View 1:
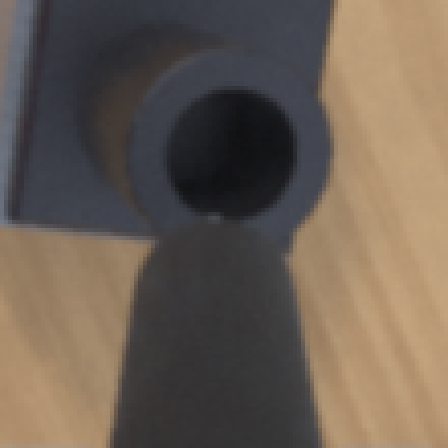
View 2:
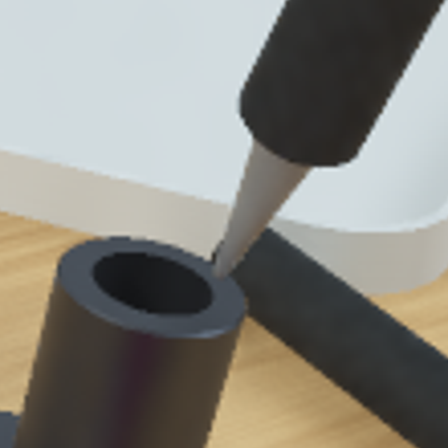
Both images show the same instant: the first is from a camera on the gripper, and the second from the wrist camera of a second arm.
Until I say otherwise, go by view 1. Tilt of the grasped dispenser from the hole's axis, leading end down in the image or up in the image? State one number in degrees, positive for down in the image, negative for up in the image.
-4
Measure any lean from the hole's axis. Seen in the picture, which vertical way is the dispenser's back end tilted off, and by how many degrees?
Down, 4°
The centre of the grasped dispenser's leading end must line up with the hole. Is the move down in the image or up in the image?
Up
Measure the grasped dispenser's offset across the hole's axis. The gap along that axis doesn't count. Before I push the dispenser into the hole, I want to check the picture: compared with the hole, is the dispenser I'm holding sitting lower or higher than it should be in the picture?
lower
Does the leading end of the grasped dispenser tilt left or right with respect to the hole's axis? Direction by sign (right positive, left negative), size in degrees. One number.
14
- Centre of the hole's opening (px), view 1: (232, 155)
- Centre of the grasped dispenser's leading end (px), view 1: (214, 223)
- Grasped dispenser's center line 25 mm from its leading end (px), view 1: (214, 304)
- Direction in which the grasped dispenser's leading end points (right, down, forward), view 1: [0.03, -0.24, 0.97]
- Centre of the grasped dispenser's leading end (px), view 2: (219, 274)
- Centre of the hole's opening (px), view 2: (152, 283)
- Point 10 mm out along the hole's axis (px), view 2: (173, 207)
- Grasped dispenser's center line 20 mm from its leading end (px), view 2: (287, 144)
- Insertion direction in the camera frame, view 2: [-0.16, 0.84, 0.52]
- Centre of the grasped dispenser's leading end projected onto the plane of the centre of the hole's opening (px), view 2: (211, 299)
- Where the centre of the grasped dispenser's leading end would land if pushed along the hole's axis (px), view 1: (205, 216)
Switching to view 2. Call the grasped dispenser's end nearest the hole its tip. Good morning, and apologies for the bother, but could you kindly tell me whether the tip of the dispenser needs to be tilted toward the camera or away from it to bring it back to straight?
Toward
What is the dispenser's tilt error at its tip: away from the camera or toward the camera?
The tip is off by 12° away from the camera.
